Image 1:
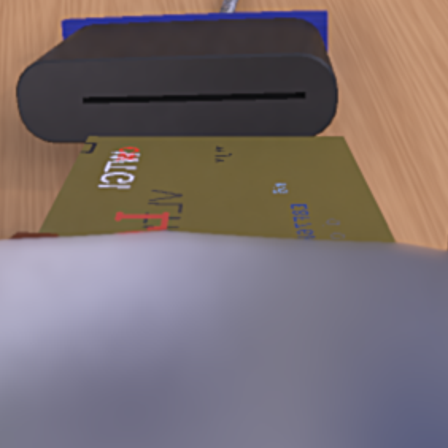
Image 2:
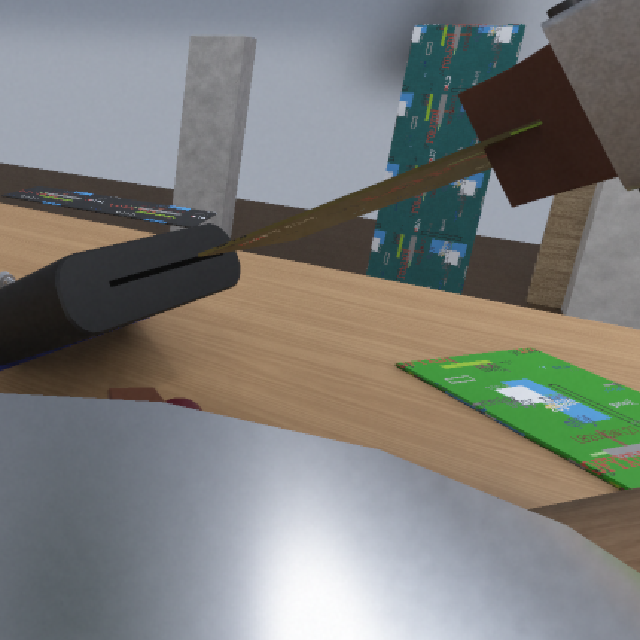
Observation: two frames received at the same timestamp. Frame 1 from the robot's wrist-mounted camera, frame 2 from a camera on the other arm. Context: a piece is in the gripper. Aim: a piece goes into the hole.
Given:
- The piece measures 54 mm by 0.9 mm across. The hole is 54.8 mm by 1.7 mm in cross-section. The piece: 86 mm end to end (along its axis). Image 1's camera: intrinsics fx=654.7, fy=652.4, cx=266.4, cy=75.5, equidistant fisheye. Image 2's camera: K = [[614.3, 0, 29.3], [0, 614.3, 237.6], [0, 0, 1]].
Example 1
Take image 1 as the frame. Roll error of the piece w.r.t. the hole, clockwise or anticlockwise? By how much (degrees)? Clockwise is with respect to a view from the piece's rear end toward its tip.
clockwise, 3°
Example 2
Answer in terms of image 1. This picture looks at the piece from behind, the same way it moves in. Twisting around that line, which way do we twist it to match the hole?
Counterclockwise.
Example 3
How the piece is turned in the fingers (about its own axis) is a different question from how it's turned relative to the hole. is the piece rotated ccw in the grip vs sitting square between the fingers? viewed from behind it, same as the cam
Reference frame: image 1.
no
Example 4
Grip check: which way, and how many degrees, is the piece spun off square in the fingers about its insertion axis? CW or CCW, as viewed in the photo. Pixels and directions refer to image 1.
CW 3°
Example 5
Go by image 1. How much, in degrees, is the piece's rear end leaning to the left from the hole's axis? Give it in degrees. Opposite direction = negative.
-4
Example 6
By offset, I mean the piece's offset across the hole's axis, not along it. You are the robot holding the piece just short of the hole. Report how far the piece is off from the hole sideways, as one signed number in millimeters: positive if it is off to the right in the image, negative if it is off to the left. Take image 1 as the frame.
+8 mm
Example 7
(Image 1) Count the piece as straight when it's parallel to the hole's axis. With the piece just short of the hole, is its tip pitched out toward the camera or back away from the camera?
Back away from the camera
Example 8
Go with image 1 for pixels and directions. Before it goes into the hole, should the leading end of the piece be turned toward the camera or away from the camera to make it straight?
toward
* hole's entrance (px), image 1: (191, 98)
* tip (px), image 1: (216, 138)
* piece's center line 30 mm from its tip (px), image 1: (214, 202)
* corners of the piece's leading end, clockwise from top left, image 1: (95, 136), (337, 135), (336, 139), (95, 140)
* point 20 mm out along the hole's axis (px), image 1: (180, 126)
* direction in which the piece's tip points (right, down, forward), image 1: [-0.07, -0.26, 0.96]
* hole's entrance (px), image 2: (171, 266)
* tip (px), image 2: (250, 246)
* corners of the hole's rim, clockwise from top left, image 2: (110, 280), (221, 249), (223, 254), (112, 286)
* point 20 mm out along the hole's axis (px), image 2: (227, 245)
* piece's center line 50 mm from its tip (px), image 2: (450, 171)
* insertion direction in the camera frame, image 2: [-0.58, 0.33, 0.75]
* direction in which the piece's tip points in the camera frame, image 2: [-0.63, 0.34, 0.70]
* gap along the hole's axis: 22 mm
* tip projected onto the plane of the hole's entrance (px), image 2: (189, 269)
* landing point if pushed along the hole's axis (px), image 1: (223, 106)
